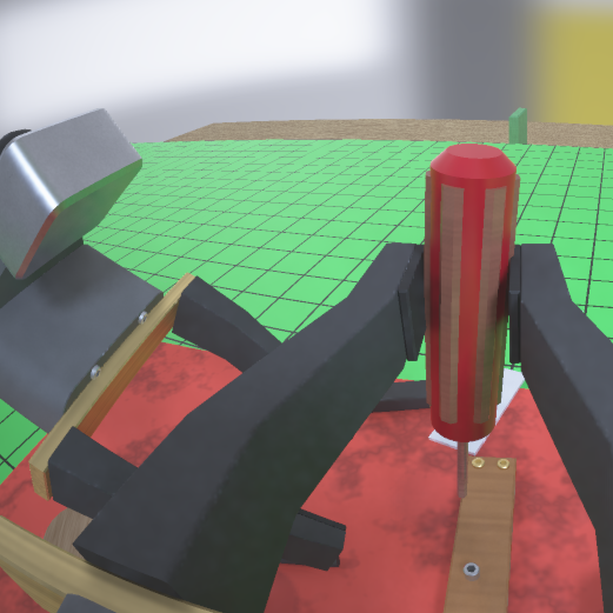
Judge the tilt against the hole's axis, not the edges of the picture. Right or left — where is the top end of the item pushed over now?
It is pushed over to the right.

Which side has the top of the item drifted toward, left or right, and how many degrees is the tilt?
Right, 5°

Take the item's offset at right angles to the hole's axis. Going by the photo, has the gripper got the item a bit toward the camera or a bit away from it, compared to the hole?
A bit away from the camera, 1.9 mm.

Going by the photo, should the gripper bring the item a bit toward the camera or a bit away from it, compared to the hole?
A bit toward the camera, 1.9 mm.
